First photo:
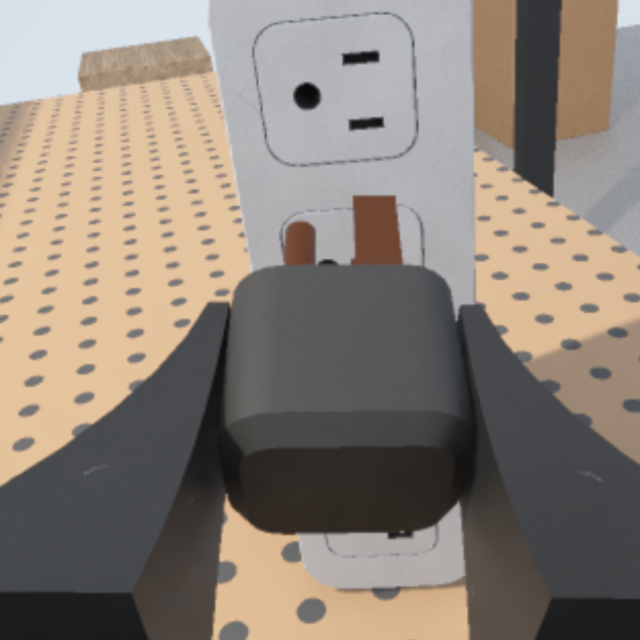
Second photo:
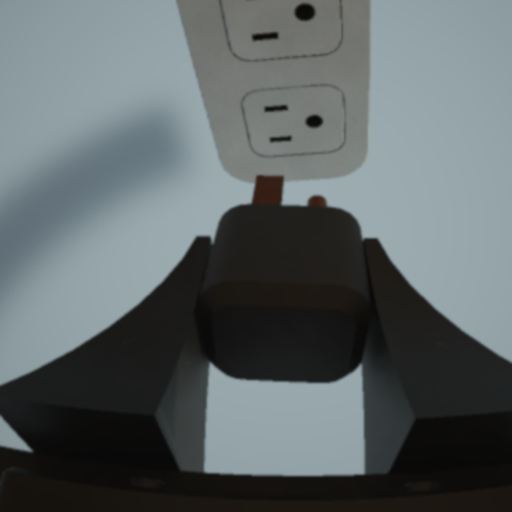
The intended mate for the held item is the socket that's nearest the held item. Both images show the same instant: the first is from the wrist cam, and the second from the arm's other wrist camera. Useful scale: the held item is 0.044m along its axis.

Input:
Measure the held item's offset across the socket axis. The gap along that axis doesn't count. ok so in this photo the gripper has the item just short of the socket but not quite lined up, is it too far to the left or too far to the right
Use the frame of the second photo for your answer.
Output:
too far to the left
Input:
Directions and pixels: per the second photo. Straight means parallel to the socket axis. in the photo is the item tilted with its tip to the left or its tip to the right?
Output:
right
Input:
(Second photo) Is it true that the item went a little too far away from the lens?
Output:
No
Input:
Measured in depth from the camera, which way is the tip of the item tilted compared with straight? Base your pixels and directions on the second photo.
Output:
Away from the camera
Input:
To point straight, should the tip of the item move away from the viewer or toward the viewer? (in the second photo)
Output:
toward
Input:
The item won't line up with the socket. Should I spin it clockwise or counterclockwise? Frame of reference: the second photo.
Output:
Spin it 6° counterclockwise.
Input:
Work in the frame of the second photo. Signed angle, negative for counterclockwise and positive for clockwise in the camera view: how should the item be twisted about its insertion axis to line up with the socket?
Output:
-6°
